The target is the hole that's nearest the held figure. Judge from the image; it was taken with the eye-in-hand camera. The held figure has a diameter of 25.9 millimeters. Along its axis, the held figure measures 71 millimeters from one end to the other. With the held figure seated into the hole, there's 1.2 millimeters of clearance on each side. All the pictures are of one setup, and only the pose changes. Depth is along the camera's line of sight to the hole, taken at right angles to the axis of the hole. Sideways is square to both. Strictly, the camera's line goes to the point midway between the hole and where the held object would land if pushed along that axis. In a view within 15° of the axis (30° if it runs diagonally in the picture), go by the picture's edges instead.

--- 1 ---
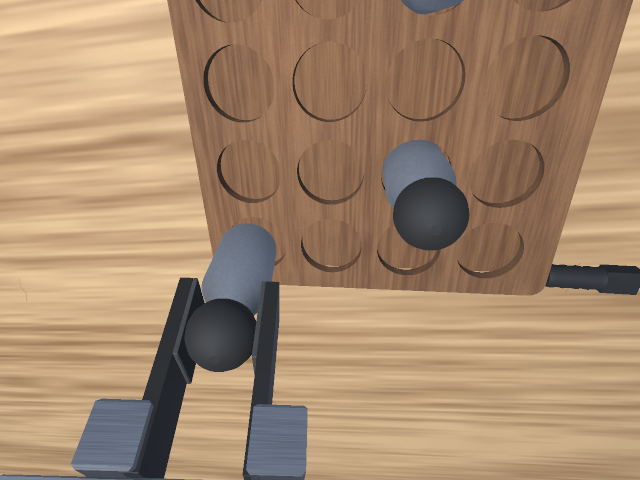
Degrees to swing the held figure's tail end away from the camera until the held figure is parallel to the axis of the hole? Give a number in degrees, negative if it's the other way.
5
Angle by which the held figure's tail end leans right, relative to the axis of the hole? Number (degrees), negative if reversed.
6
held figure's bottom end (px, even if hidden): (248, 248)
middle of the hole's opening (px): (257, 244)
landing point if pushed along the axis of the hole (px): (251, 243)
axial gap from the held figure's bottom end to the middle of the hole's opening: 0.45 cm

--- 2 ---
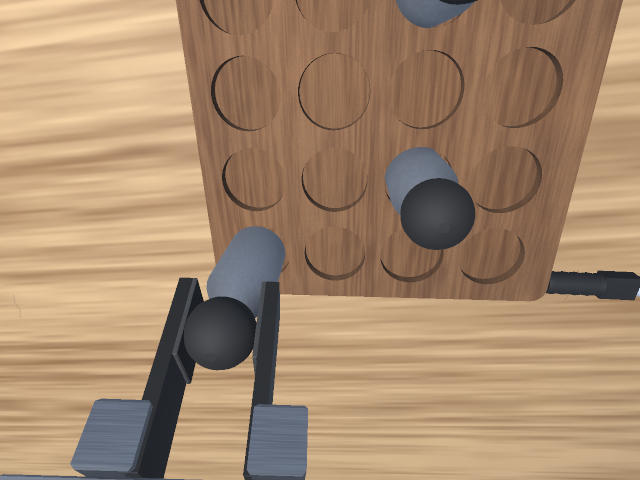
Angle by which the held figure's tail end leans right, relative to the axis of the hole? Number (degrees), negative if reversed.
1
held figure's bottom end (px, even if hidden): (257, 251)
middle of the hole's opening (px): (260, 253)
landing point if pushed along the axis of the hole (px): (259, 248)
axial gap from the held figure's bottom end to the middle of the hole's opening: 0.27 cm

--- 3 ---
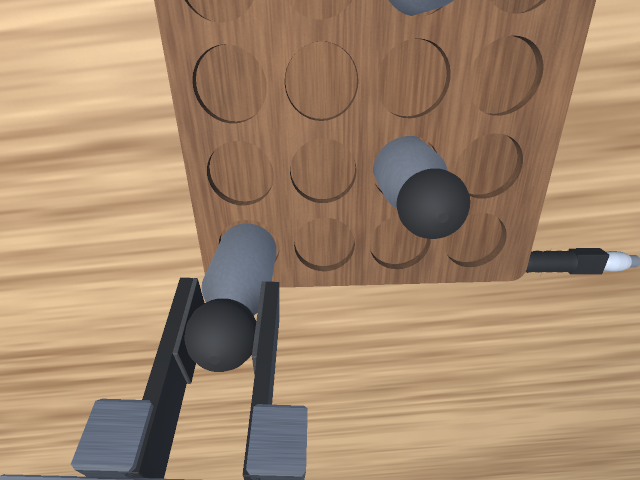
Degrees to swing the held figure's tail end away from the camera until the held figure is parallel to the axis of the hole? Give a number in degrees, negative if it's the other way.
0
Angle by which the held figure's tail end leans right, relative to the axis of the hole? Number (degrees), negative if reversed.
0
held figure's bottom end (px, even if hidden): (248, 248)
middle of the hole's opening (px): (249, 247)
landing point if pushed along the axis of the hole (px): (249, 247)
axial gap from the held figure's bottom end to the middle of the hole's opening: 0.08 cm

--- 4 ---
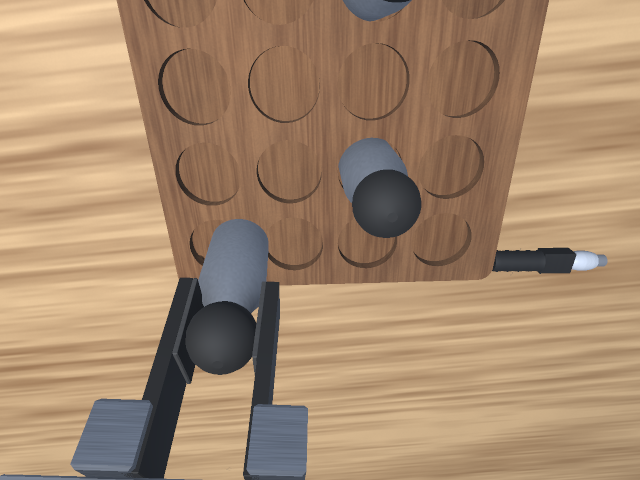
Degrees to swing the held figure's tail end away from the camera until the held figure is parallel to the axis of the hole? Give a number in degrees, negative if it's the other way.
-2
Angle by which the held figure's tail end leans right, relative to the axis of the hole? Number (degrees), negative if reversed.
5
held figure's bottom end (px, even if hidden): (240, 243)
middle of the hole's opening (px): (219, 246)
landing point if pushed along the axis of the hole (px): (242, 239)
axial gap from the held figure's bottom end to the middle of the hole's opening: 0.45 cm

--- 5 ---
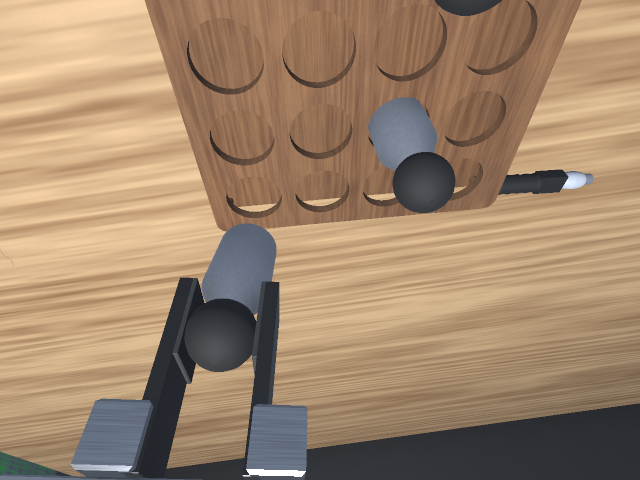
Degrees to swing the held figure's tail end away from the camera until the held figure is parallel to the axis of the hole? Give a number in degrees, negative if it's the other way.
21
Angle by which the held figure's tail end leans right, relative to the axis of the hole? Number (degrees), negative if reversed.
-7
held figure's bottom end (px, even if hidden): (248, 248)
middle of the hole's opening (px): (254, 198)
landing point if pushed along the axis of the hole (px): (249, 203)
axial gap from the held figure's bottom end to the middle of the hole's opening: 3.11 cm

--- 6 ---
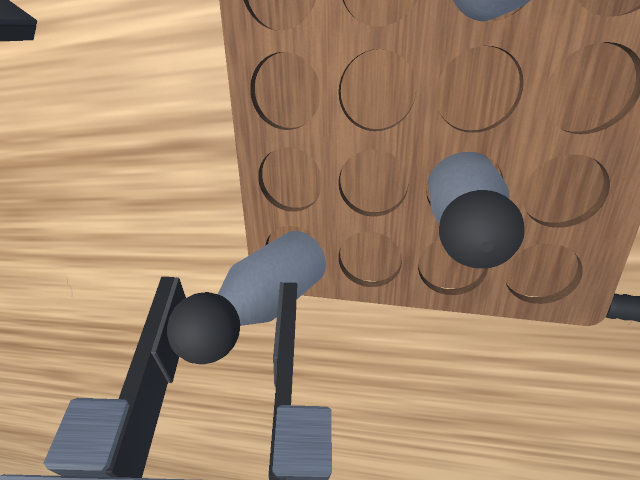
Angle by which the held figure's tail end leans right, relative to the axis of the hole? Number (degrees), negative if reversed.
-17
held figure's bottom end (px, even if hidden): (301, 257)
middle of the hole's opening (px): (293, 253)
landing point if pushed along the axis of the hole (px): (303, 253)
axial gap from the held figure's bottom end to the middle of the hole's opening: 0.40 cm
